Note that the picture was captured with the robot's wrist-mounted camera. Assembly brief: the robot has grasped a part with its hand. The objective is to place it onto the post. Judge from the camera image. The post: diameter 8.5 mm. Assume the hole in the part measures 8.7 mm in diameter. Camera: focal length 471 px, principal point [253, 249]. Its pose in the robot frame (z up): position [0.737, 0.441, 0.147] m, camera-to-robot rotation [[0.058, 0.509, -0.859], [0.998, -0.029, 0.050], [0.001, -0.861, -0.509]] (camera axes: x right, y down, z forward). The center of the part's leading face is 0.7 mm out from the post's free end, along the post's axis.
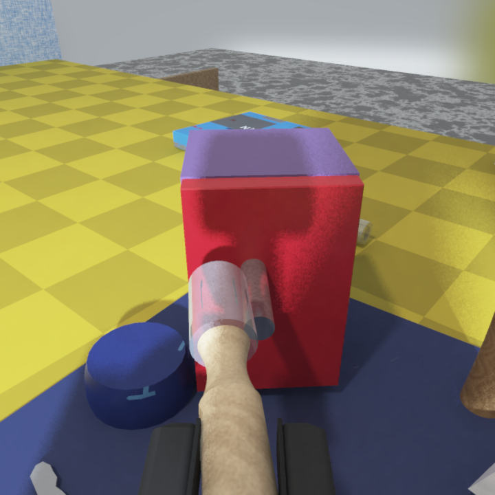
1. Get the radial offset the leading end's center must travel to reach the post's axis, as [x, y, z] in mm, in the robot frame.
[0.0, 10.9, -15.6]
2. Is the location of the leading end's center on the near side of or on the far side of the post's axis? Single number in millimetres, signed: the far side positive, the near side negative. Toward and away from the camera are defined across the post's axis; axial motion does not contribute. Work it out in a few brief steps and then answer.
Leading end at [217, 284], post at [259, 328]
Gap along the axis ≈ 0.7 mm
Pushed straight on, it lands at [217, 282]
Its miss has a component of 48.2 px to the near side
Scale that way ≈ 3.02 px/mm
Offset = 48.2 / 3.02 = 16.0 mm
So: -16.0
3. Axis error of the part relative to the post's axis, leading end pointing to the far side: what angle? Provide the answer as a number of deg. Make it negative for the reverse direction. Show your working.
Leading end at [217, 284]
50 mm back along its center line: [236, 463]
If it were straight, that would be at [215, 459]
The difference has a component of 6.7 px to the far side
At about 3.85 px/mm, that's 6.7 / 3.85 = 1.7 mm
Its rear end leans asin(1.7 / 50) = 2° that way, so its leading end points to the near side
So: -2
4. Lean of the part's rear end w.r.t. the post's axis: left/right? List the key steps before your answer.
Leading end at [217, 284]
50 mm back along its center line: [236, 463]
If it were straight, that would be at [215, 459]
The difference has a component of 20.8 px right
At about 6.1 px/mm, that's 20.8 / 6.1 = 3.4 mm
Its rear end leans asin(3.4 / 50) = 4° that way, so its leading end points left
So: Right
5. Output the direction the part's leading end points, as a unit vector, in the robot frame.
[-1.00, -0.07, 0.03]
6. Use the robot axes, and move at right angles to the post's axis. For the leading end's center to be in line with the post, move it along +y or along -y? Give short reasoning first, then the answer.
Move right ≈ 10.4 mm, along [0.00, 1.00, 0.03]
Move to the far side ≈ 15.9 mm, along [0.00, 0.03, -1.00]
y: 10.4 × 1.0 + 15.9 × 0.03 = 10.9 mm
So: +y
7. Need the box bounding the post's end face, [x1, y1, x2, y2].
[244, 316, 274, 340]
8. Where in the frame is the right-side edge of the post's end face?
[274, 327]
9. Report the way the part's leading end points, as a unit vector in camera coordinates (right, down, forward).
[-0.13, -0.53, 0.84]
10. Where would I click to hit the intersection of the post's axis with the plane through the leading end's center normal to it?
[259, 330]
